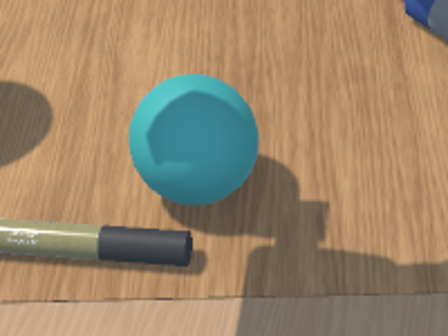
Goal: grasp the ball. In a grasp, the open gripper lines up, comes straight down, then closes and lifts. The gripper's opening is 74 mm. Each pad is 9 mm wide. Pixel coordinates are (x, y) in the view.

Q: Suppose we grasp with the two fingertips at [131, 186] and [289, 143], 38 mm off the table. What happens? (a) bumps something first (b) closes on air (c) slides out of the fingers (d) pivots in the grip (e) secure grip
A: c
